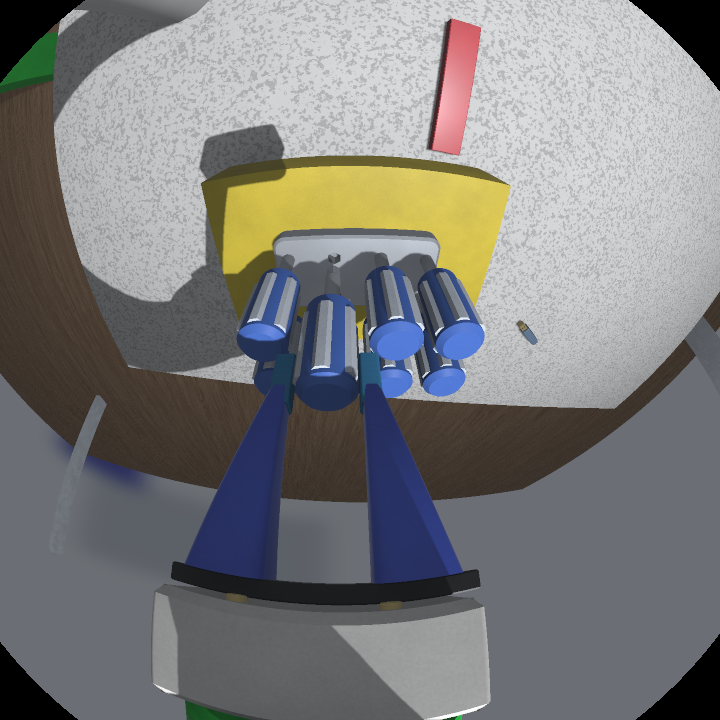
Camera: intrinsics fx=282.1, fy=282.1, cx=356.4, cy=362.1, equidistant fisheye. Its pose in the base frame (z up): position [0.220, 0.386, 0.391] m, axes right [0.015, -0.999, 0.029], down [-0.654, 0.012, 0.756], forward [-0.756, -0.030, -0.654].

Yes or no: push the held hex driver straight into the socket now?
Yes. It's lined up and straight, so push it straight in.
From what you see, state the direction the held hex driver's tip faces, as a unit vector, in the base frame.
[0.00, 0.00, -1.00]
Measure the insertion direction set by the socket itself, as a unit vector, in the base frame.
[0.00, 0.00, -1.00]
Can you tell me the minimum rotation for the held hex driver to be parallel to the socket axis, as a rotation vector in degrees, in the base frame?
[0, 0, 0]
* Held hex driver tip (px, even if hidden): [333, 270]
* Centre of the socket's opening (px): [334, 258]
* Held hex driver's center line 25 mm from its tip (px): [332, 293]
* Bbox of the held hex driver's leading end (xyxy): [328, 265, 338, 275]
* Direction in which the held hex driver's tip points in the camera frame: [-0.03, -0.76, 0.65]
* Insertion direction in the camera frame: [-0.03, -0.76, 0.65]
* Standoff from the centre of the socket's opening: 17 mm
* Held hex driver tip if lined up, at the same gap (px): [333, 270]
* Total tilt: 0°
